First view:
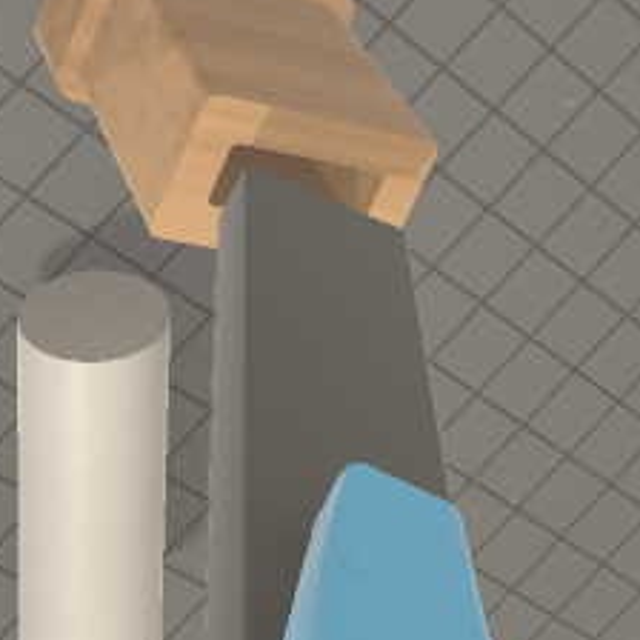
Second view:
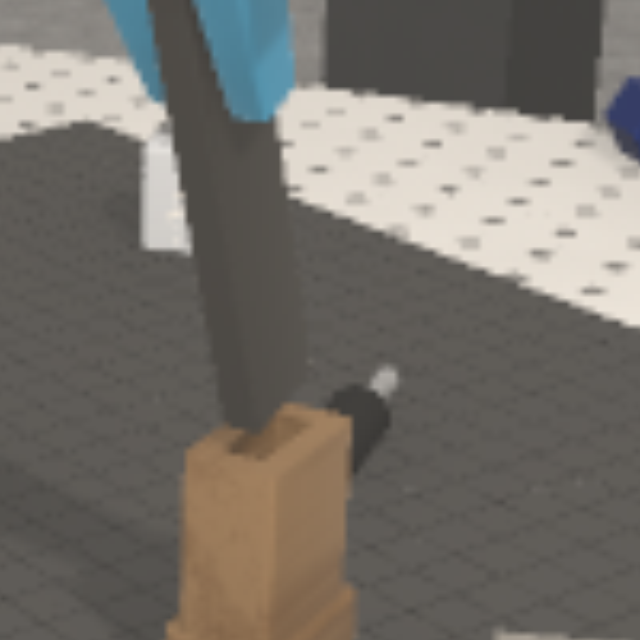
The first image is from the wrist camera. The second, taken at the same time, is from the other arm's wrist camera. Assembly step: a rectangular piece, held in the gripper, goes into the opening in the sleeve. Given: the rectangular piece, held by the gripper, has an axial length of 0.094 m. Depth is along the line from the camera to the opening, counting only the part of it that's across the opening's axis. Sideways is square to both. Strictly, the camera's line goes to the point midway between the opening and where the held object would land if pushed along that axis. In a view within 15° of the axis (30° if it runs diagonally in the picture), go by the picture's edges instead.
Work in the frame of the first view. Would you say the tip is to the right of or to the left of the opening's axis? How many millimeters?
Left, 0.5 mm

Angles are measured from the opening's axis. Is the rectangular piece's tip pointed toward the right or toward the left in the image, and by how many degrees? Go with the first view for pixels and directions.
Toward the right, 12°

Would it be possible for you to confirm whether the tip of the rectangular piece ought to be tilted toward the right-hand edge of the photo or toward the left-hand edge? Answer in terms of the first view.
It ought to be tilted toward the left-hand edge.

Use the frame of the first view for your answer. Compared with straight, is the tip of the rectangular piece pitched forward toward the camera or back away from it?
The tip is pitched back away from the camera.

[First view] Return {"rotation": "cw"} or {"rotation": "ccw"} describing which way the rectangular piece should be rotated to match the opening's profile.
{"rotation": "ccw"}

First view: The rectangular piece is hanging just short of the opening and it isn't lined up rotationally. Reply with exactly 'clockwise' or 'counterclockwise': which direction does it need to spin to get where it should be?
counterclockwise

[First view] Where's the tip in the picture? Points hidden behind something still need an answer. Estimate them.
(312, 224)

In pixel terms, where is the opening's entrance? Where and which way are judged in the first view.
(297, 188)

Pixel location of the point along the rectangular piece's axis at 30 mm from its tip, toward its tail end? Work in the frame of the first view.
(326, 424)

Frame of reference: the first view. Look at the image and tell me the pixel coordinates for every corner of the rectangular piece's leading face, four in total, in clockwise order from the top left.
(249, 167), (400, 231), (374, 280), (223, 217)

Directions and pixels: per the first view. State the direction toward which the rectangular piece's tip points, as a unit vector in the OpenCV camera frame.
[-0.09, -0.26, 0.96]

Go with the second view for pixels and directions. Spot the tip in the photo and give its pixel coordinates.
(268, 398)

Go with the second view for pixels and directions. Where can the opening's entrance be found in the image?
(269, 436)

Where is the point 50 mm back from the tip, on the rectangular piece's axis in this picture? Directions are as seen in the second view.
(217, 84)

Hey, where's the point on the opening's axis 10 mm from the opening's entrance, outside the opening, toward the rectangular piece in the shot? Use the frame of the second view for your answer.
(272, 367)

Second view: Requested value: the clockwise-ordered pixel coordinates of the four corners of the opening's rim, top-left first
(221, 450), (275, 411), (315, 421), (263, 461)

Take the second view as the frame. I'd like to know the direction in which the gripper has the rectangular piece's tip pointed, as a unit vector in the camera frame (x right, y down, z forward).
[0.23, 0.76, 0.60]

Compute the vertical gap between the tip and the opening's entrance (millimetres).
5.9 mm

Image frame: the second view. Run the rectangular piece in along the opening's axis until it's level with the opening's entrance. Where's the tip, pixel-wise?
(266, 437)

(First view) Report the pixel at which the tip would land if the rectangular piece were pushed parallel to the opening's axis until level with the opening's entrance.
(290, 187)
